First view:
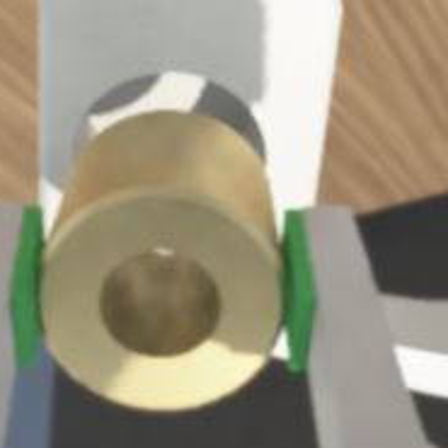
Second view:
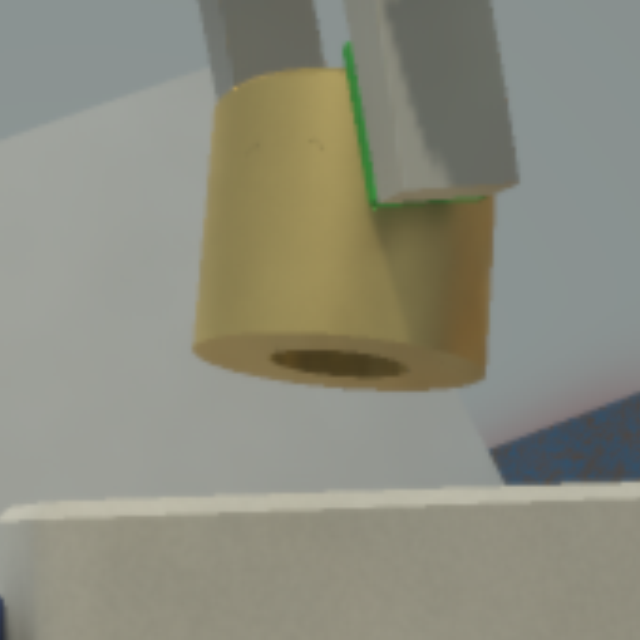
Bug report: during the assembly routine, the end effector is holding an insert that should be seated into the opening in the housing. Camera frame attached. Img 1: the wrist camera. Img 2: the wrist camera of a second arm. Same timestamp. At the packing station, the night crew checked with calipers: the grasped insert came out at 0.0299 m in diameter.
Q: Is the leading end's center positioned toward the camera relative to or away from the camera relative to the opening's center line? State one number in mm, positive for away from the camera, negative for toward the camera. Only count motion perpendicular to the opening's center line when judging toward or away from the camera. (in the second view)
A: 0
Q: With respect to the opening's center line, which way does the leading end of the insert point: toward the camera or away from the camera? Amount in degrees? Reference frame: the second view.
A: Toward, 5°
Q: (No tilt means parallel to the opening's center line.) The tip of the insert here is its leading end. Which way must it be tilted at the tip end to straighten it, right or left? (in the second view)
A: right
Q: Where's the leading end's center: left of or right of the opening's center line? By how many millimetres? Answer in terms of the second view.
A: 0 mm
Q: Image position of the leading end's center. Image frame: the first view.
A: (168, 207)
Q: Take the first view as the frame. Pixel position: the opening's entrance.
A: (169, 161)
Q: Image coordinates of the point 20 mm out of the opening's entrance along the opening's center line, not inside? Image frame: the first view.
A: (168, 237)
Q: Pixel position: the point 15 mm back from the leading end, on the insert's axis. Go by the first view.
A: (164, 258)
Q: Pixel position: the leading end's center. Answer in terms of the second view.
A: (339, 364)
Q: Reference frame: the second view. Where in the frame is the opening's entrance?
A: (342, 494)
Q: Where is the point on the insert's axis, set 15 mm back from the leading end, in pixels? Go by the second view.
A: (349, 222)
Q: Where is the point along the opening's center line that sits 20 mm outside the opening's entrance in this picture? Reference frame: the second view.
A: (333, 297)
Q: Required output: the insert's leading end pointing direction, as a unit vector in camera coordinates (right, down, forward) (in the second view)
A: [-0.10, 0.99, -0.05]
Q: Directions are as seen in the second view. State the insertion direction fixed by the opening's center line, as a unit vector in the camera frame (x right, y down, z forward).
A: [0.04, 1.00, 0.00]
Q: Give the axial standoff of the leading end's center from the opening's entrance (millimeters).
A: 13 mm
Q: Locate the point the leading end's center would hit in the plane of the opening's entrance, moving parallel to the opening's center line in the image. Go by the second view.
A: (344, 494)
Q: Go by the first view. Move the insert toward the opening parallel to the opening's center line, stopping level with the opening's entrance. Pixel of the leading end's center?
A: (169, 160)
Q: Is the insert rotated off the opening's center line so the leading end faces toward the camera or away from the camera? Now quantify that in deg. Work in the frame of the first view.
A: Away, 8°
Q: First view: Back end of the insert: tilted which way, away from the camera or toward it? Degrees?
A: Toward the camera, 8°
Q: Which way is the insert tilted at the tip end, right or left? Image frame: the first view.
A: Right
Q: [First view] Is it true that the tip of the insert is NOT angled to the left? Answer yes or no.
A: yes
